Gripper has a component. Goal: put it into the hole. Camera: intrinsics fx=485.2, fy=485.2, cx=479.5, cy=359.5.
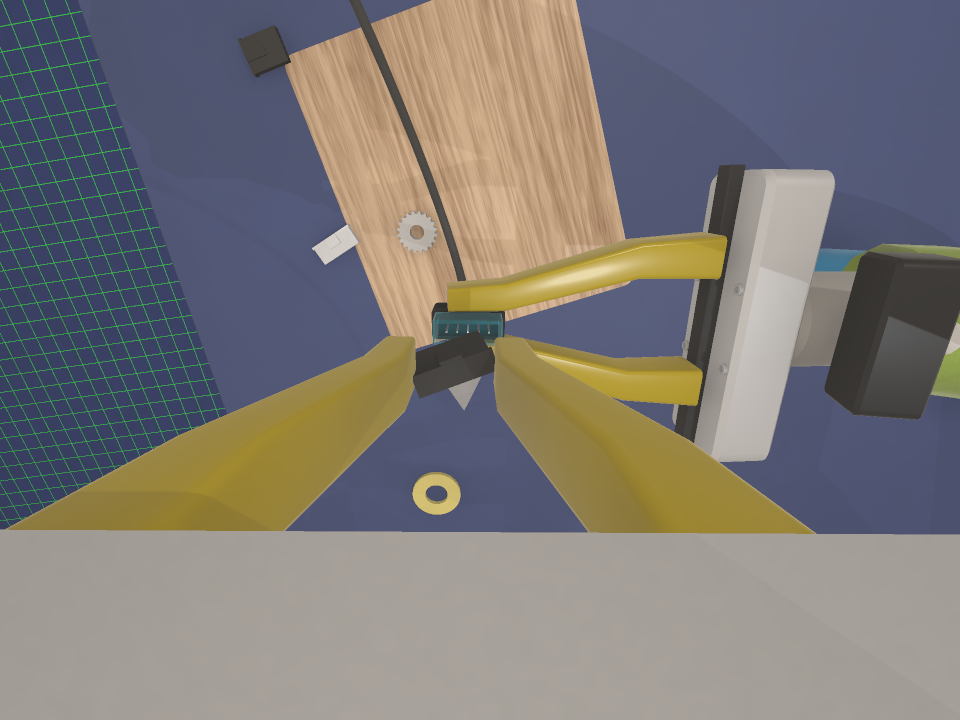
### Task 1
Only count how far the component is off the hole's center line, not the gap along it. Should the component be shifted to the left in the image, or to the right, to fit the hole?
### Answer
It should be shifted to the right.

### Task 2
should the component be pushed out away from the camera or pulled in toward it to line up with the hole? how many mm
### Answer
pulled in toward the camera, 1 mm

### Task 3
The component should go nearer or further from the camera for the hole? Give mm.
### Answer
Nearer, 1 mm.

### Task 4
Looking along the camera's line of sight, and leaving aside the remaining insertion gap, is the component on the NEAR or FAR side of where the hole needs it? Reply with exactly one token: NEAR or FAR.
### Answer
FAR

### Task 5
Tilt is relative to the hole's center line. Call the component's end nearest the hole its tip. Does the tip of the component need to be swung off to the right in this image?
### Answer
Yes.

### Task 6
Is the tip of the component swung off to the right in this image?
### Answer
No.

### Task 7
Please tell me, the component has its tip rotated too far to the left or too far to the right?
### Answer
Too far to the left.

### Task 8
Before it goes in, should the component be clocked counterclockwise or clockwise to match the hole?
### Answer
clockwise

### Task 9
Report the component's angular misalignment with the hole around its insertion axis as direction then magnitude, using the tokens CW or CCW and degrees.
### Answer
CCW 19

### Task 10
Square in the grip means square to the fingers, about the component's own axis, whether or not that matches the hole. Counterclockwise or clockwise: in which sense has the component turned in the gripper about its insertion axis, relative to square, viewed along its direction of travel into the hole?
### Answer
Counterclockwise

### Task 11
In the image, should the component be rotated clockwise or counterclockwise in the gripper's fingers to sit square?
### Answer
clockwise

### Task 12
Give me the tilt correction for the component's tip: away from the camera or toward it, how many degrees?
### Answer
Toward the camera, 6°

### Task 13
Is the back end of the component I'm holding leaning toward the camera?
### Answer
Yes.
